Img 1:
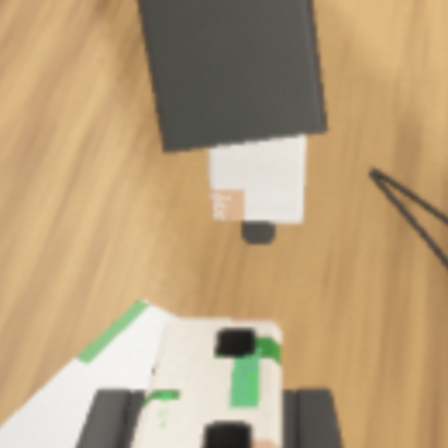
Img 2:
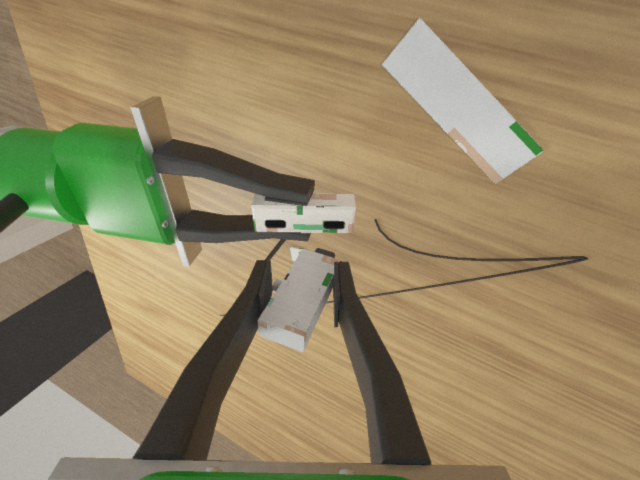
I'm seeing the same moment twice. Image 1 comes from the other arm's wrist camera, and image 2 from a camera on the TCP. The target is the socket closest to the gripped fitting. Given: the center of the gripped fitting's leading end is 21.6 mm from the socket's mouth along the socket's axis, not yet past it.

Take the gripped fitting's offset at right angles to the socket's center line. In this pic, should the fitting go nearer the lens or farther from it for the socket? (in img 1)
Farther
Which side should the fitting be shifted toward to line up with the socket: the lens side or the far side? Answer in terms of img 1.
the far side
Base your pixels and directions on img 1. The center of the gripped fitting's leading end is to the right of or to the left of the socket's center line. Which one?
right
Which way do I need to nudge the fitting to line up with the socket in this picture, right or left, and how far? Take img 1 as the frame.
Left, 4 mm
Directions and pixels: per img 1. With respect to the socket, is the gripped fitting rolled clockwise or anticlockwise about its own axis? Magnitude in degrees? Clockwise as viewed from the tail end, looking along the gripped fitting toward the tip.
clockwise, 3°
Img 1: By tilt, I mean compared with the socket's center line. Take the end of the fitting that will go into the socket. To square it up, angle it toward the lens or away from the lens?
Toward the lens
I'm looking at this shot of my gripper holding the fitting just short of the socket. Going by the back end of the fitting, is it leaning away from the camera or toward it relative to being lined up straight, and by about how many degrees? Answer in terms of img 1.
Toward the camera, 20°
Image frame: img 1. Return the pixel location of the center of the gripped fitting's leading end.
(260, 222)
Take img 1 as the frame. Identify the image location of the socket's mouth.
(236, 341)
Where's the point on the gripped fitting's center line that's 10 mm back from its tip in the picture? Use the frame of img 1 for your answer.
(260, 167)
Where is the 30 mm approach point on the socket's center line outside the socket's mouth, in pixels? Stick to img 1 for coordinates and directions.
(233, 161)
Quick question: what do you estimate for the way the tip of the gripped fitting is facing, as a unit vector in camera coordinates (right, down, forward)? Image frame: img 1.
[-0.02, 0.78, 0.63]
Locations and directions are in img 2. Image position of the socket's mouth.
(334, 225)
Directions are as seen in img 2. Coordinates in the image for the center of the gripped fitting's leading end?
(325, 253)
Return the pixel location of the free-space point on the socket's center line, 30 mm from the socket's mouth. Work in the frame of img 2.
(335, 257)
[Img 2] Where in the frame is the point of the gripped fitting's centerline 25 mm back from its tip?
(309, 283)
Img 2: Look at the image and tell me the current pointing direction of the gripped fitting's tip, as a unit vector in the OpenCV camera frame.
[0.35, -0.59, 0.72]
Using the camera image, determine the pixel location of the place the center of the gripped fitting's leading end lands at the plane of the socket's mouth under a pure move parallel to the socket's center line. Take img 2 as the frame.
(325, 230)
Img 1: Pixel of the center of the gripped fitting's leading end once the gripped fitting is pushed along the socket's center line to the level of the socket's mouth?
(260, 353)
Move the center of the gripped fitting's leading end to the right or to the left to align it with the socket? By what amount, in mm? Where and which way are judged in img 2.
right, 5 mm
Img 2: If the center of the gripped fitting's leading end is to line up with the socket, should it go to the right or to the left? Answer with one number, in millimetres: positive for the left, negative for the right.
-5
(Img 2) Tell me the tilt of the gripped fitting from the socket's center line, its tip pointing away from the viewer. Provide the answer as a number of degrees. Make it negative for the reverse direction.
0
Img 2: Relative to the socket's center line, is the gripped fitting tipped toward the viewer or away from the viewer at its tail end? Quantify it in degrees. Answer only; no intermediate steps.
0°
